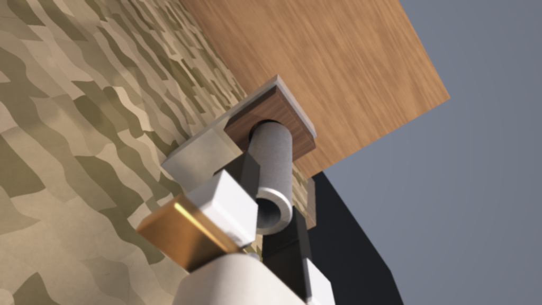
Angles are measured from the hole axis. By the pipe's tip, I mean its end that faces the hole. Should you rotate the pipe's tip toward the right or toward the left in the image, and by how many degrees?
Toward the left, 2.1°
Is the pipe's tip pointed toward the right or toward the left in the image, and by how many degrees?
Toward the right, 2.1°
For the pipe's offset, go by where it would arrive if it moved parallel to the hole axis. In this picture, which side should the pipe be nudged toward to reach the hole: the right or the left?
It should be nudged toward the left.
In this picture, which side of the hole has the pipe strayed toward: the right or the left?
It has strayed toward the right.
